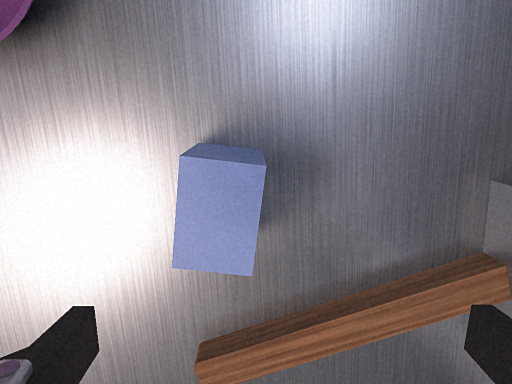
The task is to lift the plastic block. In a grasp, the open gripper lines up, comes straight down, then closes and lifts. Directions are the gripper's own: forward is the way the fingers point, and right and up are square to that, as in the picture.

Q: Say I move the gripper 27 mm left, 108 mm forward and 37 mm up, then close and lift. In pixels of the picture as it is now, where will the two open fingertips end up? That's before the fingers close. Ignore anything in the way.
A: (124, 154) and (314, 154)

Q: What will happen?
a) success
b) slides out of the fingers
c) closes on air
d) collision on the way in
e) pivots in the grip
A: a

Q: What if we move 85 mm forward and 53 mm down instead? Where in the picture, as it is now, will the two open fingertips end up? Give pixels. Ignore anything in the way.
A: (171, 317) and (362, 316)

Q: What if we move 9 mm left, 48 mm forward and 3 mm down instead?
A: (126, 265) and (378, 264)

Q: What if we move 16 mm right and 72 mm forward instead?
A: (192, 238) and (410, 238)

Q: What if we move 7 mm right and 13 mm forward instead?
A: (137, 303) and (464, 302)

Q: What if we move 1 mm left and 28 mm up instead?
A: (81, 237) and (478, 237)
